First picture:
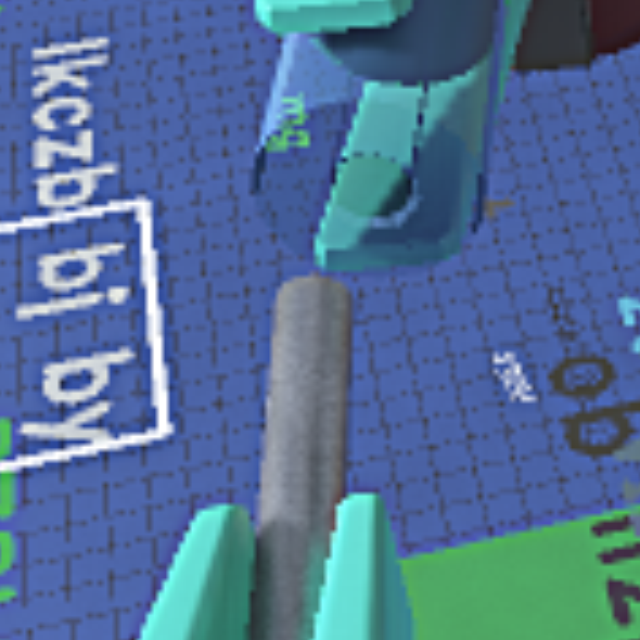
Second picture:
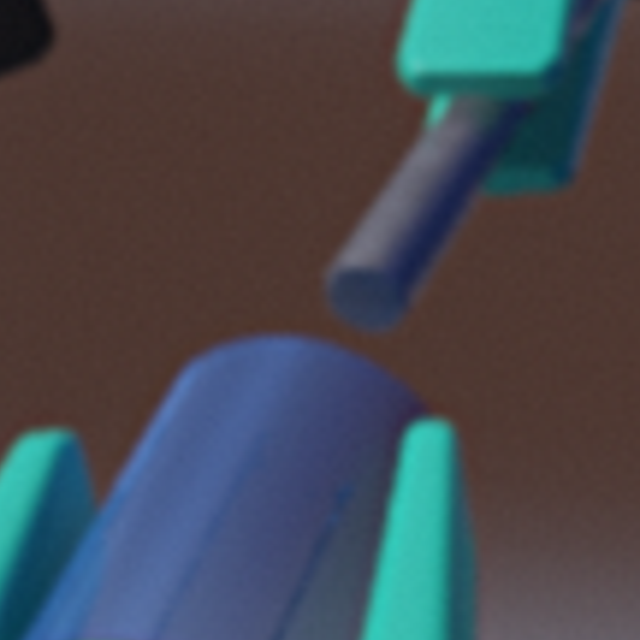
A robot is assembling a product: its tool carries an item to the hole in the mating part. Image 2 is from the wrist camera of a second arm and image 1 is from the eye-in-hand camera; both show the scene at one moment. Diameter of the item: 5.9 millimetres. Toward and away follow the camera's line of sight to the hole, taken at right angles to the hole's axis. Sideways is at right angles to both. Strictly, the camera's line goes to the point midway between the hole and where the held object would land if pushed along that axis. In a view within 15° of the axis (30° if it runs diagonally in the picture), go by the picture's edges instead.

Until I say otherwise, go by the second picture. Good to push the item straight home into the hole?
No. Swing the item's back end 4 deg to the left and 3 deg toward the viewer, pivoting on its tip. Move the item 1 mm to the right and 2 mm away from the viewer. Then slide it straight in.
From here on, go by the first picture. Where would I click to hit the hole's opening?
[370, 192]
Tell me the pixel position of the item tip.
[315, 300]
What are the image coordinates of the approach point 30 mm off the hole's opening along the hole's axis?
[322, 467]
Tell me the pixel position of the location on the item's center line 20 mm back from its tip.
[302, 502]
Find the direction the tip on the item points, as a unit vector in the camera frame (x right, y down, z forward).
[-0.13, -0.65, 0.75]
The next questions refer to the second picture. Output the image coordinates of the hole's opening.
[310, 451]
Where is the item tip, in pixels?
[364, 297]
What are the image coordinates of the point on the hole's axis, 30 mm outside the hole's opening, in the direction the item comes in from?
[443, 185]
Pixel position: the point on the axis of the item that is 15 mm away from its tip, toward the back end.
[438, 186]
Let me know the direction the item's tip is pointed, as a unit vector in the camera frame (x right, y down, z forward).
[-0.17, 0.48, -0.86]
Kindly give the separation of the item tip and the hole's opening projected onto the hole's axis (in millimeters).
13
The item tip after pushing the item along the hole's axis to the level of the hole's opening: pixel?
[303, 418]
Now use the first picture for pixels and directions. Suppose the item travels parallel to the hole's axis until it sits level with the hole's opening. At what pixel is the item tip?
[335, 194]
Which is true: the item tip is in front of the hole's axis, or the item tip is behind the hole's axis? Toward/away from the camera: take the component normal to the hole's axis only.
behind
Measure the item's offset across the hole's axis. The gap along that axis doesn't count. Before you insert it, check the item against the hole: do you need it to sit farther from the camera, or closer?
Closer
